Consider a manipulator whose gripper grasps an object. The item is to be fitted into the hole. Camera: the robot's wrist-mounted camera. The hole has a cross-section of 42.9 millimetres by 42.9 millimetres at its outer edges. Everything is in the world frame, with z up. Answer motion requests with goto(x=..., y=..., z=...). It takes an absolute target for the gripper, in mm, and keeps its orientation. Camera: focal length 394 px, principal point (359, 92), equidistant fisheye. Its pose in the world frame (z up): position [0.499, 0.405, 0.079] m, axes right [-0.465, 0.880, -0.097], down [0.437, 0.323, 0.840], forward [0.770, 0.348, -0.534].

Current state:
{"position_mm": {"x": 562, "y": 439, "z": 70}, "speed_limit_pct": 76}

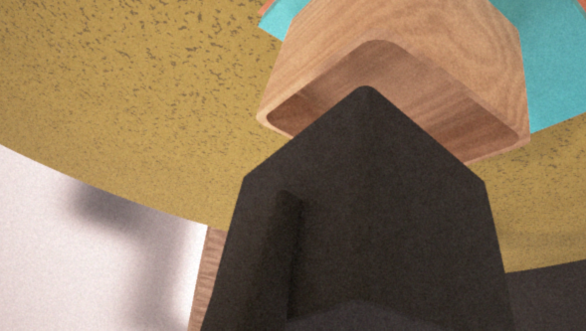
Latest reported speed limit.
76%
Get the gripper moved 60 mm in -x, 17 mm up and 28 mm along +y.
goto(x=502, y=467, z=87)
